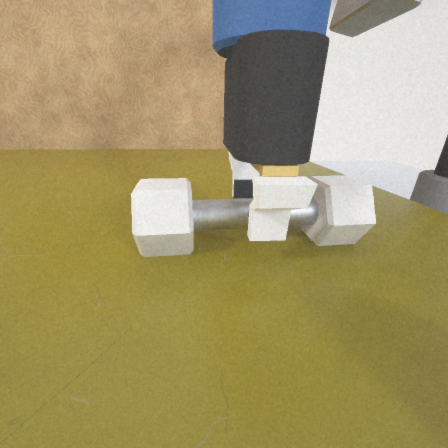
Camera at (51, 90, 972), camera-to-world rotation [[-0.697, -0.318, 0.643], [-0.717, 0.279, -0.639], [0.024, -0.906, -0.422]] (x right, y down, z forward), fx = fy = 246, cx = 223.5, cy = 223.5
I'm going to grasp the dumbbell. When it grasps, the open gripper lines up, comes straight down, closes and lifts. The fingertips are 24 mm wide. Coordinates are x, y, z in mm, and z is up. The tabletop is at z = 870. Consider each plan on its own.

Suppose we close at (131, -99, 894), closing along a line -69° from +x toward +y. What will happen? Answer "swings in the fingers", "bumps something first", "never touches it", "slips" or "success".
bumps something first

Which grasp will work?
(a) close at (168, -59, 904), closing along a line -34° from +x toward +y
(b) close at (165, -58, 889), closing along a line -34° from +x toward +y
(b)

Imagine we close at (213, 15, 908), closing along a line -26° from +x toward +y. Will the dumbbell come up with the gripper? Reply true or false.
false

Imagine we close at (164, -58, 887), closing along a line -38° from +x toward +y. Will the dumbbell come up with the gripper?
Yes.
